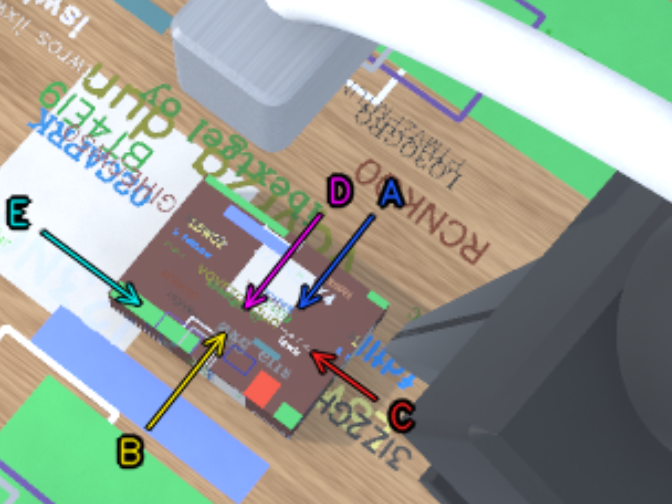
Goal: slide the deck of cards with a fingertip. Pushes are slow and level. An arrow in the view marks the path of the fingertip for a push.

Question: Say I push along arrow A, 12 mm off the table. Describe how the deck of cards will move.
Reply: It slides, and turns clockwise by about 20° (seen from above).
